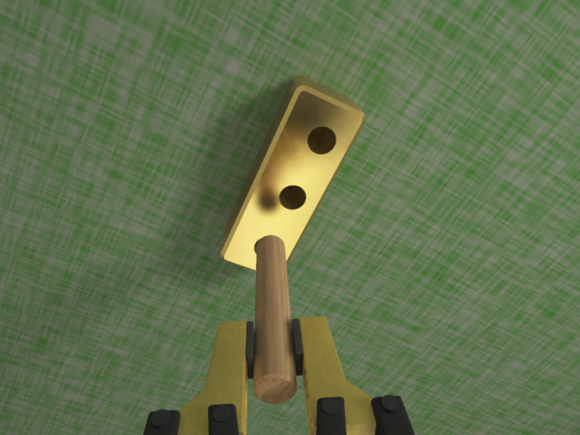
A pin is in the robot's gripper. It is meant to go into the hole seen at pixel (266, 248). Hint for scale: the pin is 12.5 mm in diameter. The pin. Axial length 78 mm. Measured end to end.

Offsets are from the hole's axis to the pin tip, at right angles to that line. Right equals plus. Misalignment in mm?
1.8 mm

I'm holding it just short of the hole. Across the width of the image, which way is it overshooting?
To the right.

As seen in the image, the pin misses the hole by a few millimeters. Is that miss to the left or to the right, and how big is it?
To the right, 1.8 mm

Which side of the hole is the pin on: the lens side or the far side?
the lens side

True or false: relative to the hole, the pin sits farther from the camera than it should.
False
